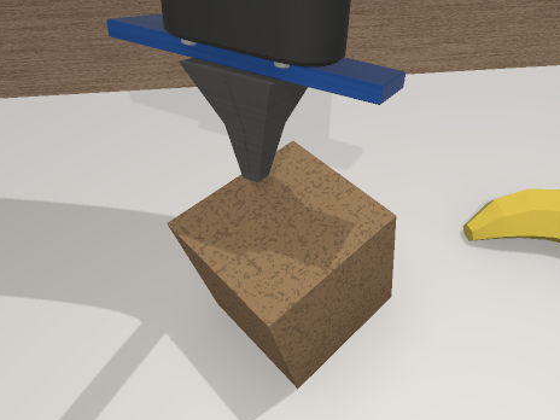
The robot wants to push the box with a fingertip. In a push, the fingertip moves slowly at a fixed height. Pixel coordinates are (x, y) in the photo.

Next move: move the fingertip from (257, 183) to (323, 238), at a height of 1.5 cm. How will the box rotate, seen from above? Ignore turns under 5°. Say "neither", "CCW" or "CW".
CW
